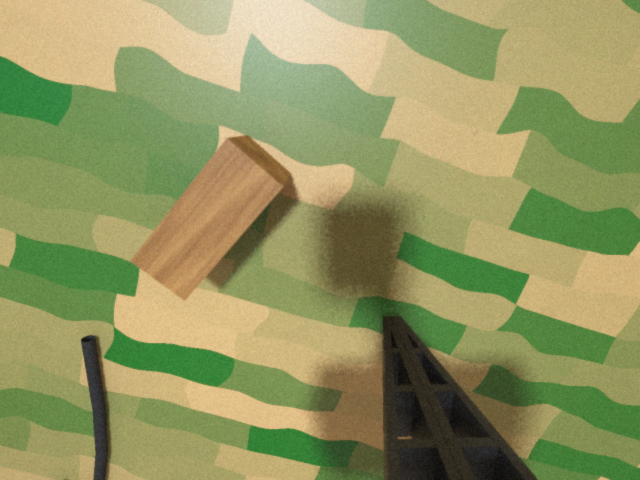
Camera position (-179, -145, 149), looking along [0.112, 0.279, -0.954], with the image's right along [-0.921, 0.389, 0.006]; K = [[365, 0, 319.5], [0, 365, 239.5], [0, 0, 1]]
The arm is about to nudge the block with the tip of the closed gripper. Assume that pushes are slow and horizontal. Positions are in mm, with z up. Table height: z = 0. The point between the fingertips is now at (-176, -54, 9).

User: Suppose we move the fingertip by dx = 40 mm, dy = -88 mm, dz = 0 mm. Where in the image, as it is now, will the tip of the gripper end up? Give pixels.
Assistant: (217, 178)

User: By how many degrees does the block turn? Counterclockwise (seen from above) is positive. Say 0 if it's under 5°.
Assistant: 43

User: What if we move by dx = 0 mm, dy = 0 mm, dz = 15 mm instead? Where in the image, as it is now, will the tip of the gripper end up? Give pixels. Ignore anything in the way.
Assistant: (398, 349)
